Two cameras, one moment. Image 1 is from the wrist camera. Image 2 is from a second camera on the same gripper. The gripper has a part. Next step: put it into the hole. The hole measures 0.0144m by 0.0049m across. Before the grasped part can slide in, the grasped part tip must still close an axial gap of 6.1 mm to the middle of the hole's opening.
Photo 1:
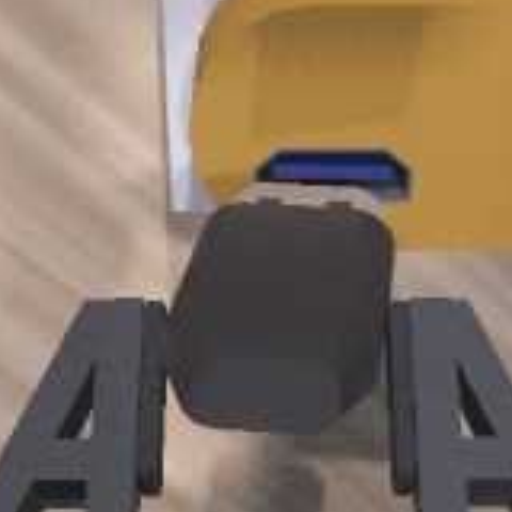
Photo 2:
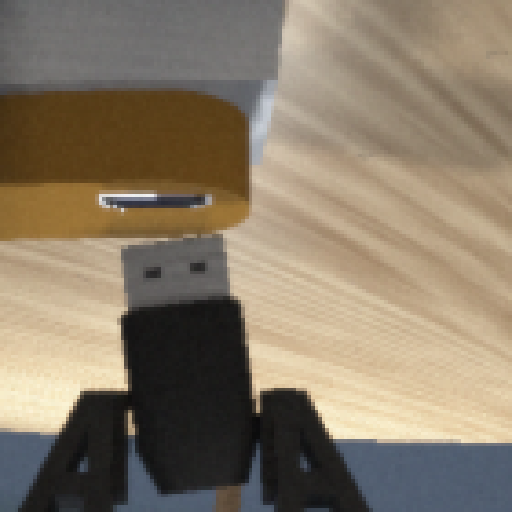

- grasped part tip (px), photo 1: [309, 207]

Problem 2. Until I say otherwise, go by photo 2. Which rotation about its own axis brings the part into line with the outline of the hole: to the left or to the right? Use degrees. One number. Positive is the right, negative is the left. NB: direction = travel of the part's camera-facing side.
0
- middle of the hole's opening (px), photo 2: [155, 202]
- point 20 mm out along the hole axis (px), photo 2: [153, 342]
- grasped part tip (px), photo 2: [171, 243]

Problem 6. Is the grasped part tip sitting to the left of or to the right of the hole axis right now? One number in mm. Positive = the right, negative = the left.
2

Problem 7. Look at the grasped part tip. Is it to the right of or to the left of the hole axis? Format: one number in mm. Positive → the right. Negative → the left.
2
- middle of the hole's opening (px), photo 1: [333, 175]
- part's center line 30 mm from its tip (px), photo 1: [265, 369]
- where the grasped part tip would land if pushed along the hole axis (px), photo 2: [172, 201]

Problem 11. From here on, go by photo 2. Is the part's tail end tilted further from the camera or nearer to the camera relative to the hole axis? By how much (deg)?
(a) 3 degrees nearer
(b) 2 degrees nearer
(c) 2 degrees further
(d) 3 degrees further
d

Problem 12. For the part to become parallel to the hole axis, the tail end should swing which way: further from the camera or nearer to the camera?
nearer
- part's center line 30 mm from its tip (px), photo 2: [200, 461]
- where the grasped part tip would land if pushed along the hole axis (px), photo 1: [308, 177]
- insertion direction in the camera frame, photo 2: [0.00, -1.00, 0.07]
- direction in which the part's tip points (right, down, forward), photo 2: [-0.13, -0.99, 0.00]
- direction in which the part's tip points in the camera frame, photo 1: [0.10, -0.50, 0.86]

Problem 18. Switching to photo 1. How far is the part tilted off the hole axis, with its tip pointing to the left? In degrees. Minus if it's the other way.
-7
